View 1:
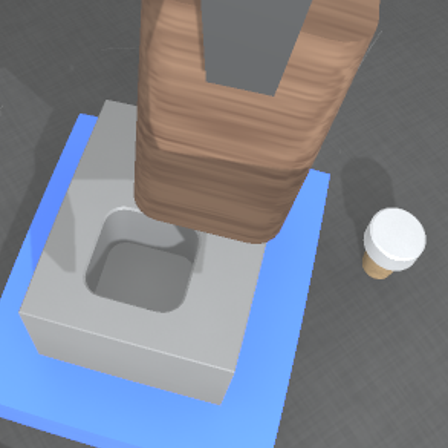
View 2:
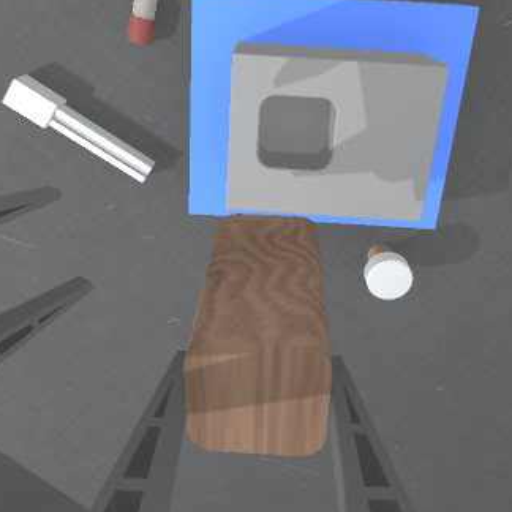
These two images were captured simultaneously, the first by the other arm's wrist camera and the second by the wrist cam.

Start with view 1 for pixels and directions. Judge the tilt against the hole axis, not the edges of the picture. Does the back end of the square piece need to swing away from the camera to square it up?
Yes

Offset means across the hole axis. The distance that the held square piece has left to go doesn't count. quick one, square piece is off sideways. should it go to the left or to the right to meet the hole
to the left

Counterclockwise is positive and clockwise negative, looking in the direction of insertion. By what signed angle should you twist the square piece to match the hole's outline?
-2°

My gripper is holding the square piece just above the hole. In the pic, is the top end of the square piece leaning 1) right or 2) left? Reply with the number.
1

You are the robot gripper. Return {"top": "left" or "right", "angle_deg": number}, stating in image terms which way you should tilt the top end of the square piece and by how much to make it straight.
{"top": "left", "angle_deg": 2}

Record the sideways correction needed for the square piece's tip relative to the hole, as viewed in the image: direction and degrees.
Right, 2°

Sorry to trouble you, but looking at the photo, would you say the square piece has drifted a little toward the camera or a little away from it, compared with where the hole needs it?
toward

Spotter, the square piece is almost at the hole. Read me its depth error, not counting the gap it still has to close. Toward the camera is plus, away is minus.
+15 mm

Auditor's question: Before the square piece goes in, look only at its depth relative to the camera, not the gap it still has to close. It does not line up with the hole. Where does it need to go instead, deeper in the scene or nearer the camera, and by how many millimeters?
Deeper in the scene, 15 mm
